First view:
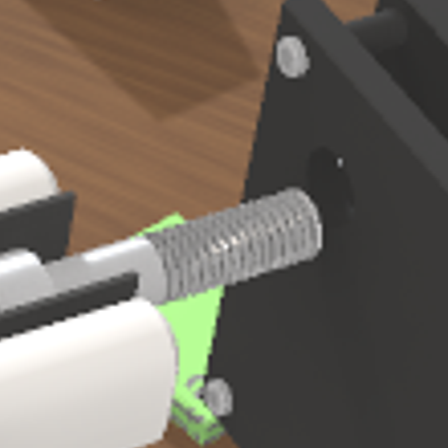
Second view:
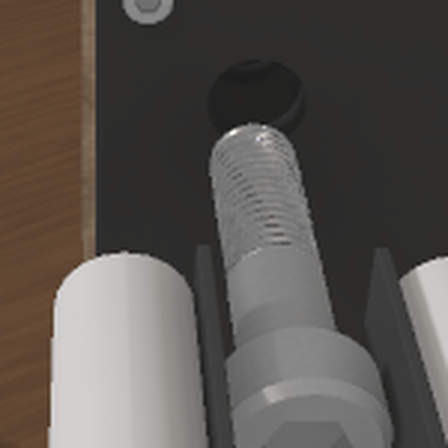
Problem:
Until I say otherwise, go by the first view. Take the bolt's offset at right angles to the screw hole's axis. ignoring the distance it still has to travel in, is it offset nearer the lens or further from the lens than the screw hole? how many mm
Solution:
further from the lens, 5 mm
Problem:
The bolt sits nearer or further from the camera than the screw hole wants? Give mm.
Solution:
Further, 5 mm.
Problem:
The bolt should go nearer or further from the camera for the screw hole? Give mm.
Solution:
Nearer, 5 mm.
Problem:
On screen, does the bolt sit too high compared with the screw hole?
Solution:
No
